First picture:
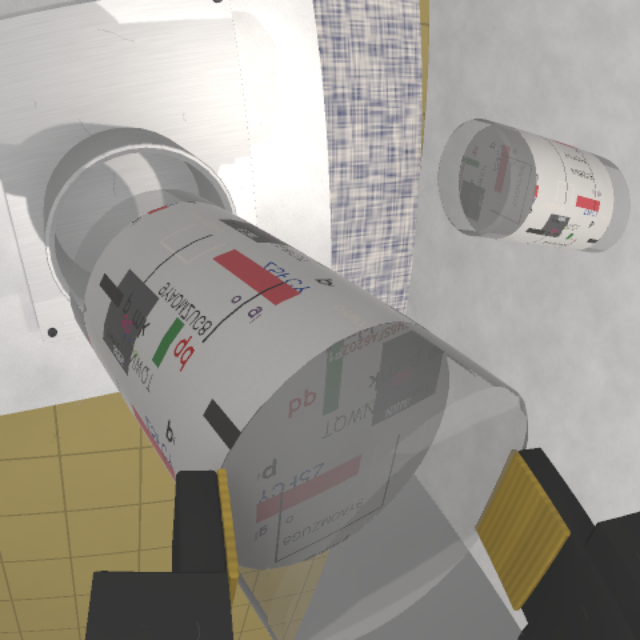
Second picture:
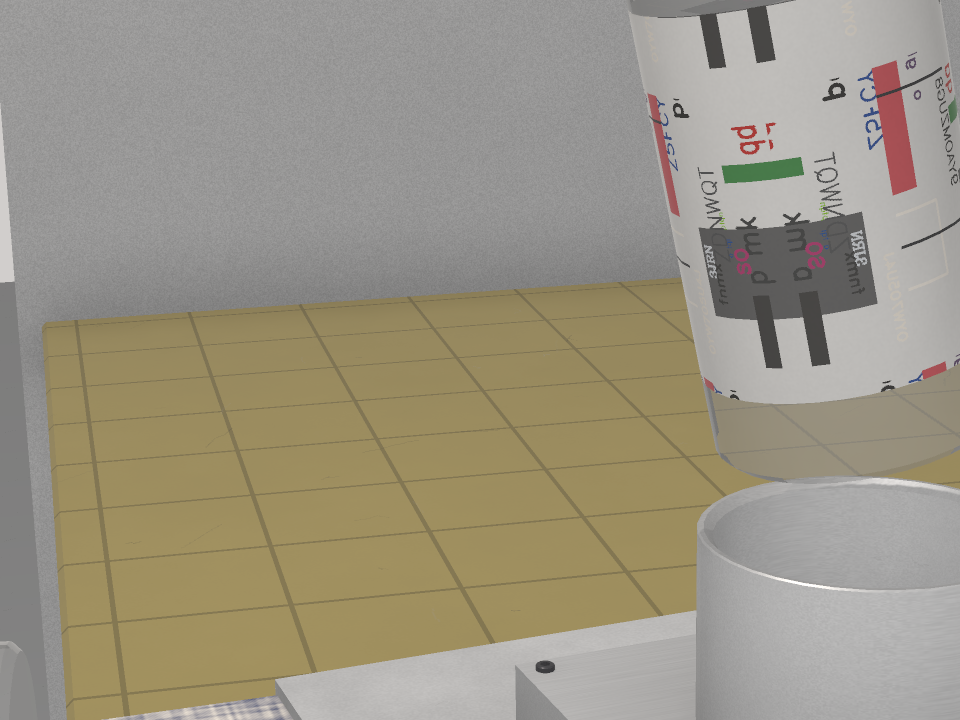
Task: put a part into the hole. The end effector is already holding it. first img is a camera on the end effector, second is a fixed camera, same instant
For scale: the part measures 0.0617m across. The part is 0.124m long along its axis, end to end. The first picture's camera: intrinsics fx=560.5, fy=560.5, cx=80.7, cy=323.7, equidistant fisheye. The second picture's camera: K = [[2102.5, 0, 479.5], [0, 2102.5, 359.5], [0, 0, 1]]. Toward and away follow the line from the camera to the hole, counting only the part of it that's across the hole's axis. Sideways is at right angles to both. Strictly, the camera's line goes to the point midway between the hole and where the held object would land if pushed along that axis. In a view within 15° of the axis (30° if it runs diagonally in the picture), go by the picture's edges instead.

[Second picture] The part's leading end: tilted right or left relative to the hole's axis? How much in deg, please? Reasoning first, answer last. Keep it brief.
Leading end at (858,429)
50 mm back along its center line: (818,209)
If it were straight, that would be at (864,201)
The difference has a component of 45.2 px left
At about 4.84 px/mm, that's 45.2 / 4.84 = 9.3 mm
Its rear end leans asin(9.3 / 50) = 11° that way, so its leading end points right
Answer: 11° right

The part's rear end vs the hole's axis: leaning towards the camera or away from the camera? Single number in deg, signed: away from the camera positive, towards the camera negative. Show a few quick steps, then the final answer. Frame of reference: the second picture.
If it were straight, the part would be seen about 73° from end-on
It's seen about 69° from end-on
Its rear end leans 73 - 69 = 4° towards the camera, so its leading end points away from the camera
Answer: -4

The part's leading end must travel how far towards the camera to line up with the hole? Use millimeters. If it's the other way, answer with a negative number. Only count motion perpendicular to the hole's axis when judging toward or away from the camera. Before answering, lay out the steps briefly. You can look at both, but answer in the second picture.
The second picture: leading end at (858,429), hole at (865,528)
The first picture: leading end at (156,277), hole at (144,241)
Let g be the gap along the axis, d the offset away from the second picture's camera, and s the offset to the right in the second picture
s ≈ -2.2 mm
In the second picture it looks 21.4 mm out along the axis: 0.94 g + 0.34 d = 21.4
In the first picture it looks -2.3 mm across the axis (right is positive): -0.76 d - 0.65 s = -2.3
Solving: g = 21.0 mm, d = 4.9 mm
Answer: +4.9
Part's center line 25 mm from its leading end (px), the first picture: (188,307)
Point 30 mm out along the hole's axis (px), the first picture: (161,272)
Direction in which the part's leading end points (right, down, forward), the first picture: [-0.27, -0.44, 0.86]
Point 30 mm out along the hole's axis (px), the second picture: (869,395)
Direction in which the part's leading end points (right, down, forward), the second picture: [0.22, 0.93, 0.30]
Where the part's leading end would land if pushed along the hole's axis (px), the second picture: (855,520)
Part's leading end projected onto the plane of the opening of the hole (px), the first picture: (145,255)

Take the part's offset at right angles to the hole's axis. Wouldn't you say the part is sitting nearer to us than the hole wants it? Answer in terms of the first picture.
No

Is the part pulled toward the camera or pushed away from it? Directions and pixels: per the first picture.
pushed
